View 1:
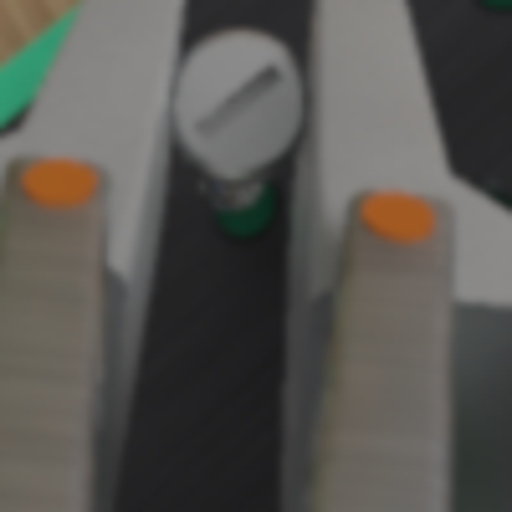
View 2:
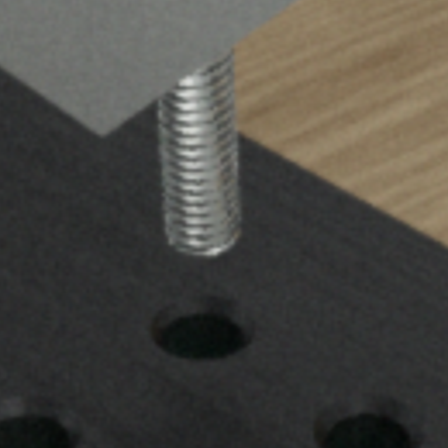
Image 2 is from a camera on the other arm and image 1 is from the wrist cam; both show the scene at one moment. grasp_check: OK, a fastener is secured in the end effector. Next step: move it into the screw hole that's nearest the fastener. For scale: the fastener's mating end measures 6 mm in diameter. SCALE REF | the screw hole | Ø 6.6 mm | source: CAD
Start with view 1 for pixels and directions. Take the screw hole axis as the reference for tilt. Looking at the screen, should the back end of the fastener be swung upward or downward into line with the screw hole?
upward
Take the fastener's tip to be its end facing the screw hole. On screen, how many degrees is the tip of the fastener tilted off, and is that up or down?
3°, up
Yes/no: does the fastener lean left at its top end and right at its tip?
no
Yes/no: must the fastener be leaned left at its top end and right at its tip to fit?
yes
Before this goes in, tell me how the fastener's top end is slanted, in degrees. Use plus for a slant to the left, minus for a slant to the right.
-9°
